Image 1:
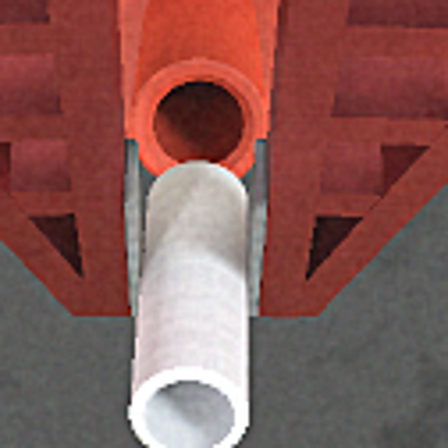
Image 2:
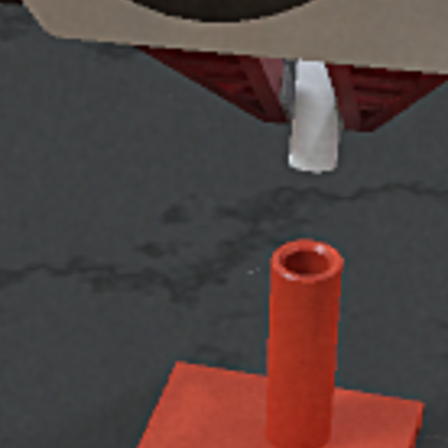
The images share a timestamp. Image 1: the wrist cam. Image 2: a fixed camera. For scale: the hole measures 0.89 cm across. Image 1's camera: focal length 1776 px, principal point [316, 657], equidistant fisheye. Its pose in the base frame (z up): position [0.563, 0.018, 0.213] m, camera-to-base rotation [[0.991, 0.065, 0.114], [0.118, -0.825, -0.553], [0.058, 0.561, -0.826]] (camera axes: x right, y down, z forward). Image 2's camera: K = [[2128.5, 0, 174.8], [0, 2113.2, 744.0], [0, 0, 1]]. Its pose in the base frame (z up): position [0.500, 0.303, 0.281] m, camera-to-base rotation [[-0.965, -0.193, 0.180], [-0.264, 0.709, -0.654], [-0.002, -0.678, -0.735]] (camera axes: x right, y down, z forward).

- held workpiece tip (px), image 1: [197, 204]
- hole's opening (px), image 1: [198, 126]
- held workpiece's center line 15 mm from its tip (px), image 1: [193, 303]
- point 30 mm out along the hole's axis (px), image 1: [197, 234]
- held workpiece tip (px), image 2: [312, 163]
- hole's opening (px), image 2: [306, 259]
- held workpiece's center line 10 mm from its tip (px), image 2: [317, 109]
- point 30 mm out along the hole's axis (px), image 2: [314, 118]
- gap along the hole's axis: 20.3 mm
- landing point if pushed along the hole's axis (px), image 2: [307, 256]
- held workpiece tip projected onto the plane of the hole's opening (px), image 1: [198, 134]
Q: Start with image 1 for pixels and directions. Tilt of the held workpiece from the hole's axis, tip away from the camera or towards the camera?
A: towards
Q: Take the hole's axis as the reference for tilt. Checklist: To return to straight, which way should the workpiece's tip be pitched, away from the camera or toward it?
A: The tip should be pitched 12° away from the camera.
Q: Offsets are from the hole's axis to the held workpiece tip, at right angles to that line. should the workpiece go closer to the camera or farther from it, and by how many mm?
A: closer to the camera, 0.8 mm
